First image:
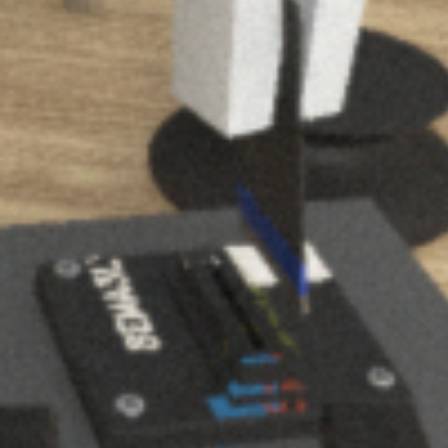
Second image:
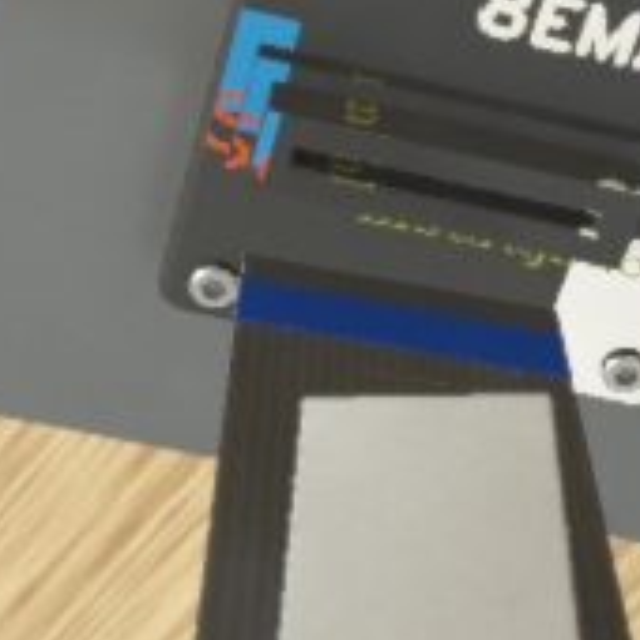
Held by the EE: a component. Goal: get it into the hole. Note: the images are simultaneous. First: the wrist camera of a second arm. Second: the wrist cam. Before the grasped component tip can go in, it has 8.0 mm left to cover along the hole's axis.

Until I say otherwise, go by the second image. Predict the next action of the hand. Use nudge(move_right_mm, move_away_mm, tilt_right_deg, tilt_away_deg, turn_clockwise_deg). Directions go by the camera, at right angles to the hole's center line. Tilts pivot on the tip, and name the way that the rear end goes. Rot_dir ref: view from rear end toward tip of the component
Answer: nudge(4.3, -4.1, -2, 9, 2)

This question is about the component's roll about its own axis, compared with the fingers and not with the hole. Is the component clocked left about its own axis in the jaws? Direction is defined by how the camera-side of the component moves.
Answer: no
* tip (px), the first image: (272, 269)
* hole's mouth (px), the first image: (233, 302)
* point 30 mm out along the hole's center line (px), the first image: (254, 148)
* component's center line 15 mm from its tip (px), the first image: (270, 195)
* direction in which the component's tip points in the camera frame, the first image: [0.08, 0.77, 0.63]
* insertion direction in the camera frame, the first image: [-0.08, 0.80, 0.59]
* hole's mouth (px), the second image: (448, 192)
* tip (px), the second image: (401, 287)
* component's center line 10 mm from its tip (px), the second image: (404, 352)
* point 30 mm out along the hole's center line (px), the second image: (456, 440)
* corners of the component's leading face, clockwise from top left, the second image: (245, 253), (556, 309), (553, 321), (242, 264)
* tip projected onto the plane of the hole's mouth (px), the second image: (401, 229)
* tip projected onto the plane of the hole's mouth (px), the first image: (267, 308)

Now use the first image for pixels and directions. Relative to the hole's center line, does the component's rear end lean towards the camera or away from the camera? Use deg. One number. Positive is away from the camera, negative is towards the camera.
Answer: -4

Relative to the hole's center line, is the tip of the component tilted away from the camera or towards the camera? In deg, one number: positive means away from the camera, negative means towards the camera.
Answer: 4
